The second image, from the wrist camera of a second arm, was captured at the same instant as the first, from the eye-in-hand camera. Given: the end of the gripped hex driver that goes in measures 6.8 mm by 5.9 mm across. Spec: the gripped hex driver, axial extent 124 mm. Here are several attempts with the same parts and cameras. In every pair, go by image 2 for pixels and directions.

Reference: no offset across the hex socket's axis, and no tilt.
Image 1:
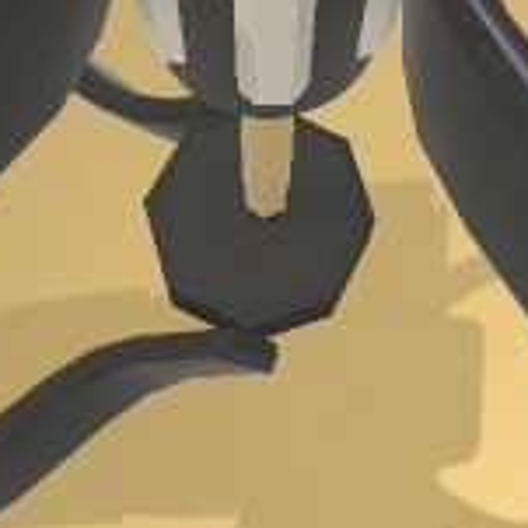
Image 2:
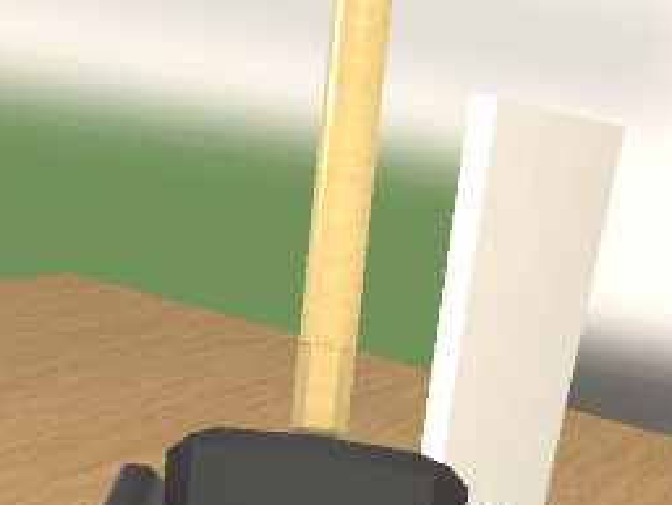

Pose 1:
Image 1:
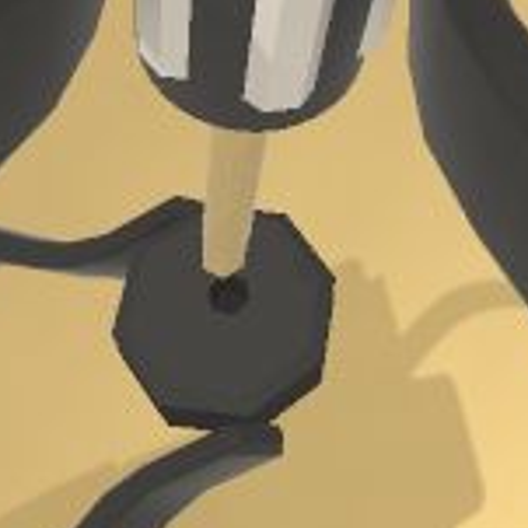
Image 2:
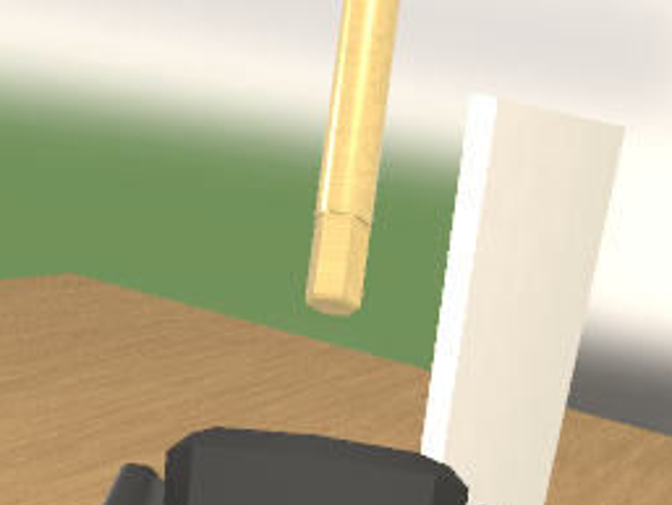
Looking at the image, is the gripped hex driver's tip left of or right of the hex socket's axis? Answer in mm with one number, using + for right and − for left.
0.1

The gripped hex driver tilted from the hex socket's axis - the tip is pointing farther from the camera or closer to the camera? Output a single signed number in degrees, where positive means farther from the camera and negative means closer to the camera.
-5.8
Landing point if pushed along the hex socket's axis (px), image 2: (317, 450)

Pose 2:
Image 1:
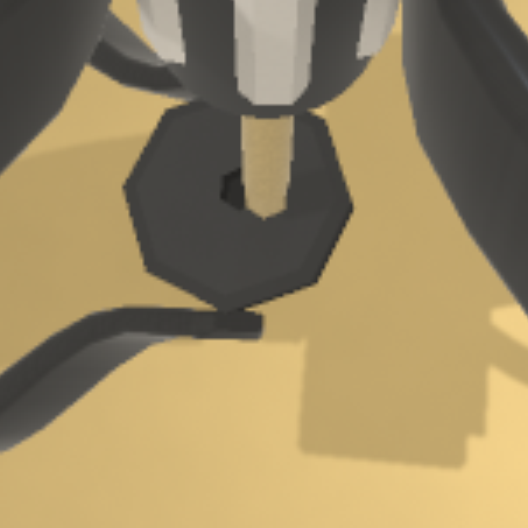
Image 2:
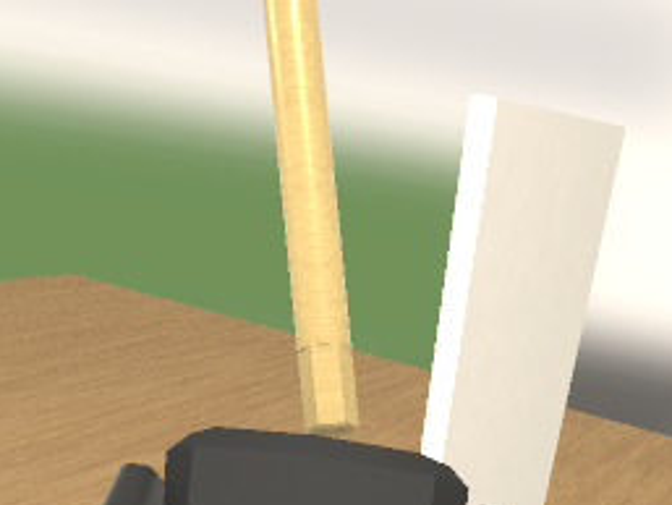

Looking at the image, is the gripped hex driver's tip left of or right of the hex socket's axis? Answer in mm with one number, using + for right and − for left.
1.7

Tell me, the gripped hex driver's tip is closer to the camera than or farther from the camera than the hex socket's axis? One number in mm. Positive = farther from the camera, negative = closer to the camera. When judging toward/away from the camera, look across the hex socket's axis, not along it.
4.3

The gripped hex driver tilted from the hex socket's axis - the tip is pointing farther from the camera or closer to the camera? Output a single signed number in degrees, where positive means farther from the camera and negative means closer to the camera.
-5.1
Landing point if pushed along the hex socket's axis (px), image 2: (330, 454)
